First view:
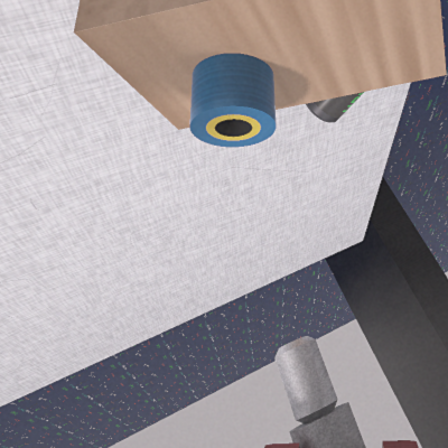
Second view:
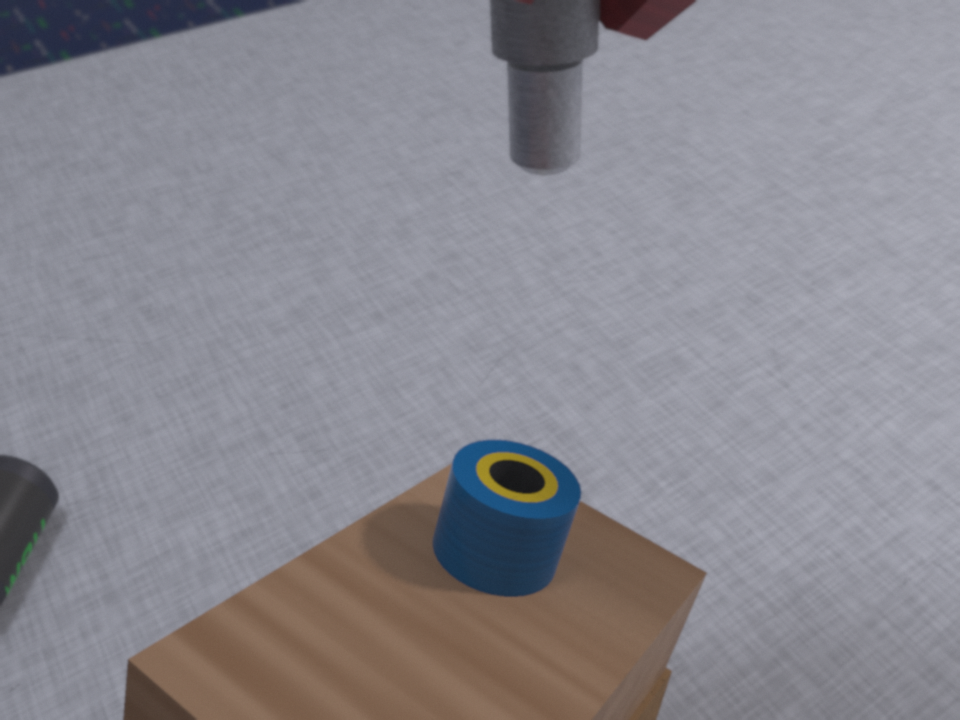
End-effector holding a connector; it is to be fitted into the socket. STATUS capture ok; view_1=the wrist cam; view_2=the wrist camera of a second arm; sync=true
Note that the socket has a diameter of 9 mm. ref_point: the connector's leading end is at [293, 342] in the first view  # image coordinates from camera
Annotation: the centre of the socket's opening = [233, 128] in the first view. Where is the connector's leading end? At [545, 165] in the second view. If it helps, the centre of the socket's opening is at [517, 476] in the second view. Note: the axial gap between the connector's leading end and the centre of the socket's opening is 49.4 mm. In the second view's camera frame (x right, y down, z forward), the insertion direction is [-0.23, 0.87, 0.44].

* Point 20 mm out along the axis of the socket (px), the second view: [550, 363]
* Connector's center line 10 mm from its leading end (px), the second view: [544, 84]
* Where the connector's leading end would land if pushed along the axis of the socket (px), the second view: [458, 492]
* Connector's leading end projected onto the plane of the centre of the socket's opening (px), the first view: [281, 125]

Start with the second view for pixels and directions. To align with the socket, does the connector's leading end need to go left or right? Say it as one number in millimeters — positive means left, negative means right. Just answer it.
-7.8

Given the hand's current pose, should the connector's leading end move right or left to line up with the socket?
Right

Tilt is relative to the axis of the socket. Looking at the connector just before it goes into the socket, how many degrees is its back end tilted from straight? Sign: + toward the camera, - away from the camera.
+11°

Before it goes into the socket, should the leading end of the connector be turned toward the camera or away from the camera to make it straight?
toward

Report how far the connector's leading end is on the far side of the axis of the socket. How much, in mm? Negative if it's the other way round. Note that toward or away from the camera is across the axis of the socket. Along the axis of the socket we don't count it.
-8.5

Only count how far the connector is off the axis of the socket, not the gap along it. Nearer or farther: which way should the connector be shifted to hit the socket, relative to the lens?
Farther

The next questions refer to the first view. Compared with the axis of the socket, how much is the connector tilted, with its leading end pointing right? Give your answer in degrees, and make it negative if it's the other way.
-18

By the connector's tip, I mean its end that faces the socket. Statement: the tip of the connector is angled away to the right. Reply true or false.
false
